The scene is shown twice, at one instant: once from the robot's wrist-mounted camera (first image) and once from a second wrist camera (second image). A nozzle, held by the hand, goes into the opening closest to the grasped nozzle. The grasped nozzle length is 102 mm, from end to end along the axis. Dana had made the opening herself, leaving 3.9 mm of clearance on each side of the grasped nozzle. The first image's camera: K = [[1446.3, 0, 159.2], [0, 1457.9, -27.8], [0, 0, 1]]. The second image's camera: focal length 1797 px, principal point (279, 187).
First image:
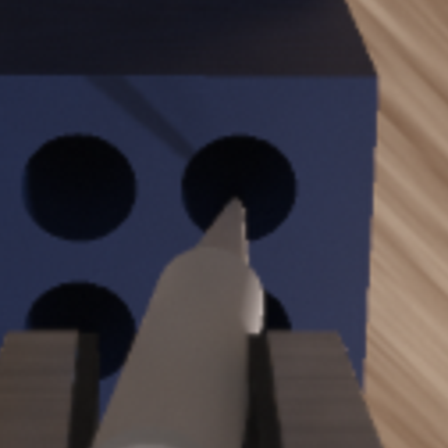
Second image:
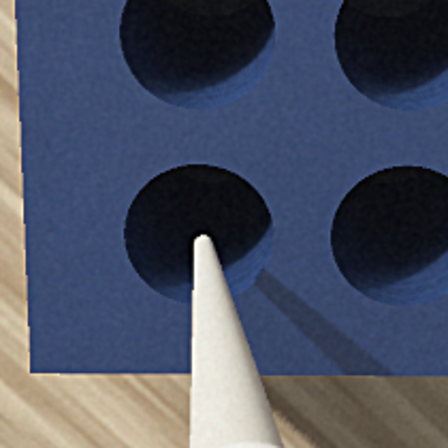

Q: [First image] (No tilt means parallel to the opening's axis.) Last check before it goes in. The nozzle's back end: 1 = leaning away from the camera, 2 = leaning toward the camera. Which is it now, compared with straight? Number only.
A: 2

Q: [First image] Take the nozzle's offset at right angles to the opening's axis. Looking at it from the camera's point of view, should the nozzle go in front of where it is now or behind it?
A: front

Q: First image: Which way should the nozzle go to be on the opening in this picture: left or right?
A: right

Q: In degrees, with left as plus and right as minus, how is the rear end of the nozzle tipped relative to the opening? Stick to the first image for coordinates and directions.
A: +5°

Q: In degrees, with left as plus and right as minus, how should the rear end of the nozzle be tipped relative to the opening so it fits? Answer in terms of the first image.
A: -5°
